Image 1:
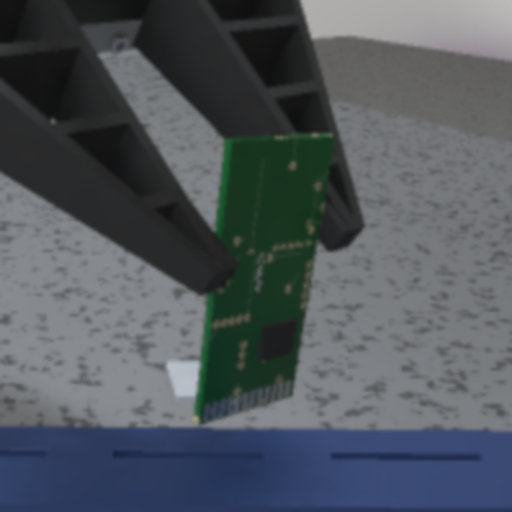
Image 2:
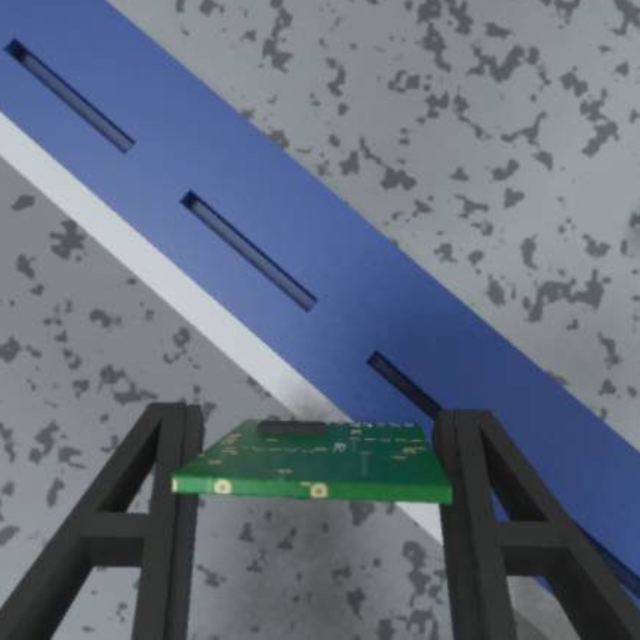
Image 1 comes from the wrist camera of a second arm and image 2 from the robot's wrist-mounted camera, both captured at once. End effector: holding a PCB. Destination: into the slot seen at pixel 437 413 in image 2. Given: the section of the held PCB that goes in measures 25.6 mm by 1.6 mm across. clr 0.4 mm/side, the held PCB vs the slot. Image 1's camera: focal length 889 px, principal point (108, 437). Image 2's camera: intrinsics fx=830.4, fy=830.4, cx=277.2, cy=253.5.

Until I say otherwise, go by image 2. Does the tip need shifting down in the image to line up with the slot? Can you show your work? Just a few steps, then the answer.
Tip at (332, 426), slot at (437, 413)
Gap along the axis ≈ 2.4 mm
Pushed straight in, it lands at (331, 425)
Its miss has a component of 11.8 px down in the image
Scale that way ≈ 6.69 px/mm
Offset = 11.8 / 6.69 = 1.8 mm
Final answer: No
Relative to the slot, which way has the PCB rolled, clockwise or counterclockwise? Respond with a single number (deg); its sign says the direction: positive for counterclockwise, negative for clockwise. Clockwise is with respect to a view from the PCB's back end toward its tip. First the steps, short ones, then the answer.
Across its tip, its midline runs from (247, 423) to (419, 429)
Matched to the slot, that would run from (268, 369) to (398, 485)
So it's rolled about 40° counterclockwise
Final answer: 40
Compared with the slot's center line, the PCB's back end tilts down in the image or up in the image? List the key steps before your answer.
Tip at (332, 426)
30 mm back along its center line: (320, 457)
If it were straight, that would be at (348, 448)
The difference has a component of 10.0 px down in the image
At about 9.01 px/mm, that's 10.0 / 9.01 = 1.1 mm
Its back end leans asin(1.1 / 30) = 2° that way, so its tip points up in the image
Final answer: Down
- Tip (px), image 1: (244, 409)
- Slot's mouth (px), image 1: (189, 453)
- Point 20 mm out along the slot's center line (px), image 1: (195, 351)
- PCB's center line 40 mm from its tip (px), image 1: (275, 191)
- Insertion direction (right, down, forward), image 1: [0.00, 0.86, 0.52]
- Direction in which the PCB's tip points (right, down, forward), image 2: [0.11, 0.09, 0.99]
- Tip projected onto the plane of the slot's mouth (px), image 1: (243, 420)
